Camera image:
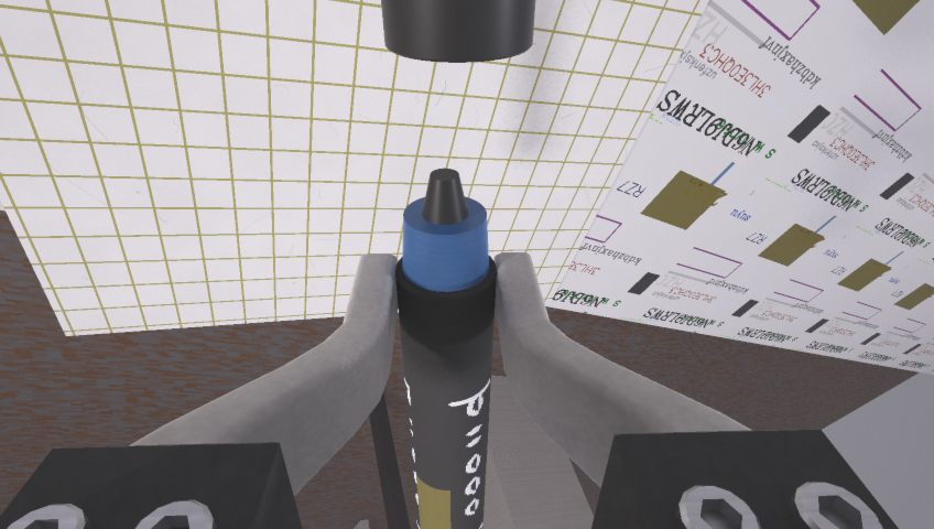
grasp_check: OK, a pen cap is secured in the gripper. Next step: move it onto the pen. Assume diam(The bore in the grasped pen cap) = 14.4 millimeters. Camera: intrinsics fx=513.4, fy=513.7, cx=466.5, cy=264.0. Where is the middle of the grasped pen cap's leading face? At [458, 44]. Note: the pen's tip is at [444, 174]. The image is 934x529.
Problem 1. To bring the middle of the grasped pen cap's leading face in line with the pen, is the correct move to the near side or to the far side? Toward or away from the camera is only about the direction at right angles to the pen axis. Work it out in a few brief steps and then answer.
Leading end at [458, 44], pen at [444, 174]
Gap along the axis ≈ 15.6 mm
Pushed straight on, it lands at [458, 167]
Its miss has a component of 7.0 px to the far side
Scale that way ≈ 3.13 px/mm
Offset = 7.0 / 3.13 = 2.2 mm
=> near side

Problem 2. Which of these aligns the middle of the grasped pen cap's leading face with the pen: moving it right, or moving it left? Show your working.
Leading end at [458, 44], pen at [444, 174]
Gap along the axis ≈ 15.6 mm
Pushed straight on, it lands at [458, 167]
Its miss has a component of 14.2 px right
Scale that way ≈ 7.49 px/mm
Offset = 14.2 / 7.49 = 1.9 mm
=> left

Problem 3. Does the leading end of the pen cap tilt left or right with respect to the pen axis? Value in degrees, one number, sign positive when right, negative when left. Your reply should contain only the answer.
1
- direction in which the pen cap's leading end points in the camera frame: [0.00, 0.82, 0.58]
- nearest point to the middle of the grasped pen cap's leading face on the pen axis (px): [442, 48]
